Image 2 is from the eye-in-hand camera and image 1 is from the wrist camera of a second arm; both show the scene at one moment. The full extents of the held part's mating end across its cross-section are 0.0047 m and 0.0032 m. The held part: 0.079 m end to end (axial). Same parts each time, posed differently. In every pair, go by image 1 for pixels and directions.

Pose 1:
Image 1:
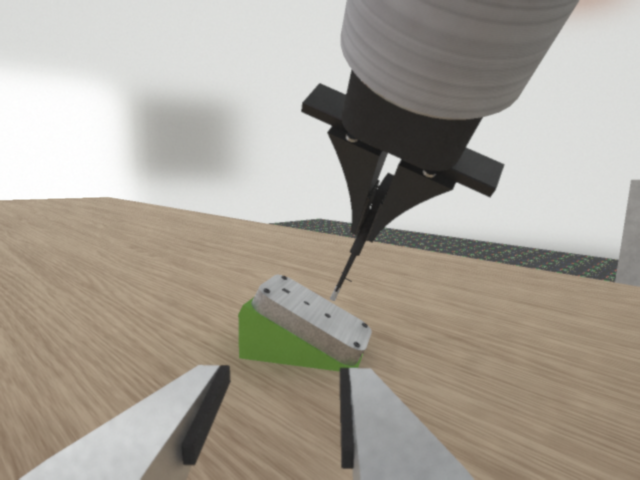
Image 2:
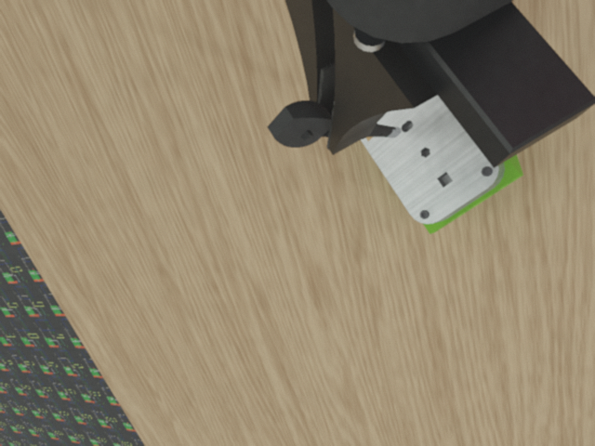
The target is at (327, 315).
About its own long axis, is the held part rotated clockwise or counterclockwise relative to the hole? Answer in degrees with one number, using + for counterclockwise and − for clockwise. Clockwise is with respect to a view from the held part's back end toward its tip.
0

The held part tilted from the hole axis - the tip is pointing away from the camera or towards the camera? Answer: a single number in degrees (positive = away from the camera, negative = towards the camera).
-1

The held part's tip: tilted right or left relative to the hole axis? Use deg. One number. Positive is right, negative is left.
3

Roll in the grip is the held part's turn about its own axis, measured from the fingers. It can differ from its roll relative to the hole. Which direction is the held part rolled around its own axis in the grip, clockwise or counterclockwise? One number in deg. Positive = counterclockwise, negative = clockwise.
0

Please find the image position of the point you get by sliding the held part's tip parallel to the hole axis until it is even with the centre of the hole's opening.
(325, 312)

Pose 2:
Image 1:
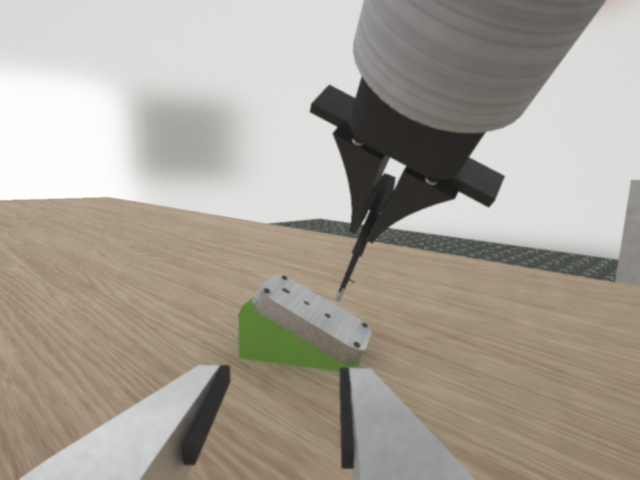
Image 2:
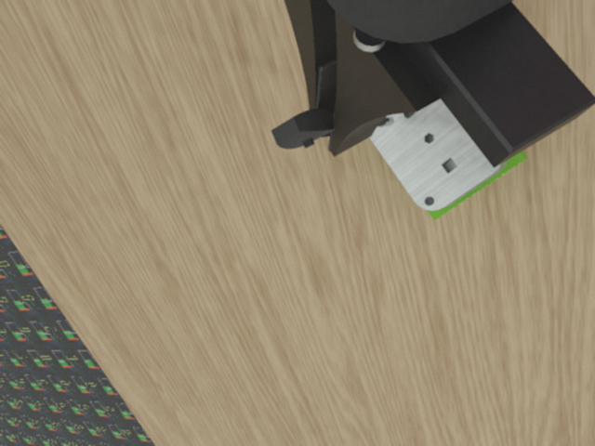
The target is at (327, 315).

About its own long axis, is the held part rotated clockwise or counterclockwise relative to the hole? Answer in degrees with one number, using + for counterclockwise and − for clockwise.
-15

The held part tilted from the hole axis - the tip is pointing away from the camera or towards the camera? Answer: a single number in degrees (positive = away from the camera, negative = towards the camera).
-1

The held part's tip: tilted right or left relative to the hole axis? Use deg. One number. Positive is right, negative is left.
6

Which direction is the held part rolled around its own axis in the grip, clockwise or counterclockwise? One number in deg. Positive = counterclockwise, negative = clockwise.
-15

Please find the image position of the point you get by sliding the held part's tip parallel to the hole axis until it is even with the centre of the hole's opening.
(330, 312)

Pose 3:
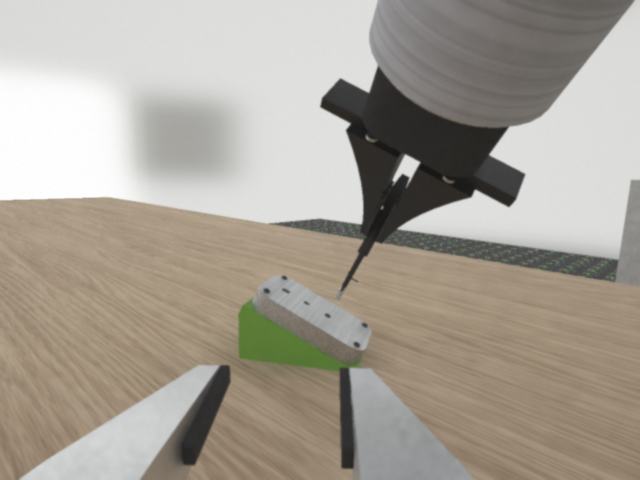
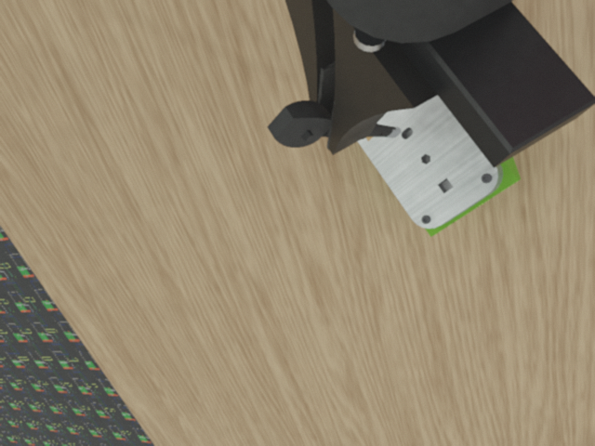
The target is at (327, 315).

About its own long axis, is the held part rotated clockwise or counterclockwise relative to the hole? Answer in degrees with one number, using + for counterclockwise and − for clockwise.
0

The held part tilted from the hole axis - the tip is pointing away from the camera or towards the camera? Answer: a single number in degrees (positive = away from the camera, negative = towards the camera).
0

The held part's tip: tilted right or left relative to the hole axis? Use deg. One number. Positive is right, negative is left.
0

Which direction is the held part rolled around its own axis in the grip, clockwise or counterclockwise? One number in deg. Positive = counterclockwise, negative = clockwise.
0

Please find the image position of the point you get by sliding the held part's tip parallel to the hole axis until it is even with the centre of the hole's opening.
(327, 315)

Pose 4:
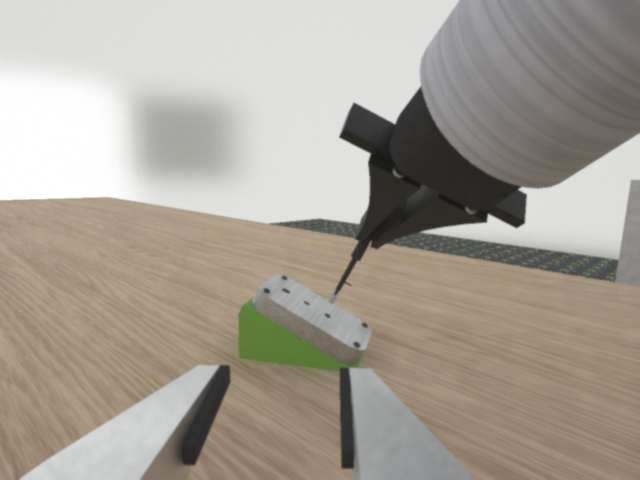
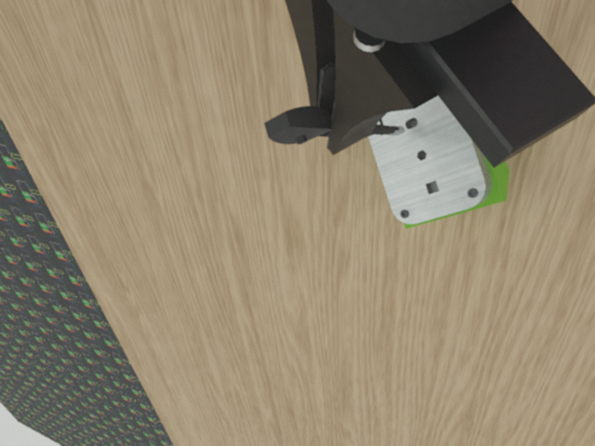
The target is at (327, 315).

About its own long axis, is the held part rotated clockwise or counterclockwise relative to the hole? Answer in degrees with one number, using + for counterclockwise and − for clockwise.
-2

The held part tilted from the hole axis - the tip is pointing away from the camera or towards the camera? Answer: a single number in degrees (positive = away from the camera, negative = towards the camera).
0

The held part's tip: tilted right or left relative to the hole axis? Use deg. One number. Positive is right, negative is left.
0

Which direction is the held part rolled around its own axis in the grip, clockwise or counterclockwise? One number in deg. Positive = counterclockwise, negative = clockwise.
-20

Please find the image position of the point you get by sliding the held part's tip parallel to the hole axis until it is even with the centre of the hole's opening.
(325, 311)

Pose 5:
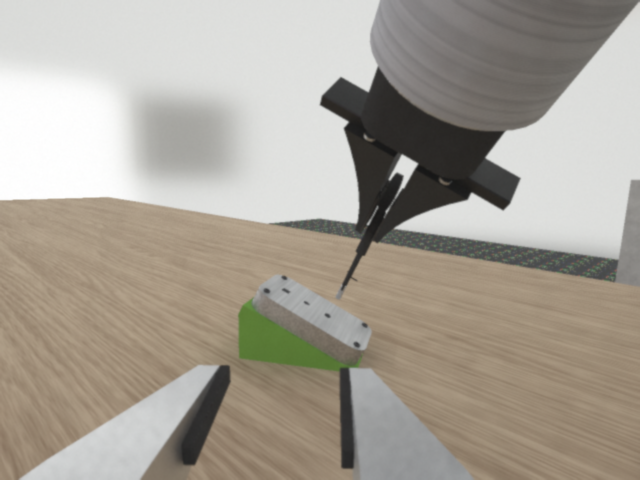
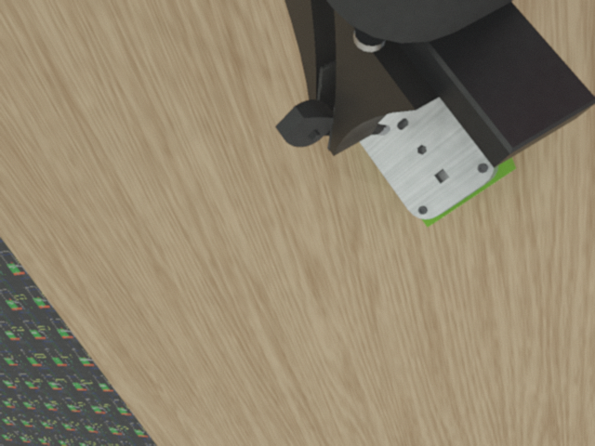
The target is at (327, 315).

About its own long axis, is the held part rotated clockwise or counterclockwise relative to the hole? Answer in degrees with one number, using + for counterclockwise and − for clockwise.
0

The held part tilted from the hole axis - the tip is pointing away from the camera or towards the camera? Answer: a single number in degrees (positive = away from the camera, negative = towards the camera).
4

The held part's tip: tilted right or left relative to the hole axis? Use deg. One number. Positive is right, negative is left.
2

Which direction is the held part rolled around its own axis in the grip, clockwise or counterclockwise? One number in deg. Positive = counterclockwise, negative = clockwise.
0

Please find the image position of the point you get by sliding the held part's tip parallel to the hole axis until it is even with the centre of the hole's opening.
(329, 313)
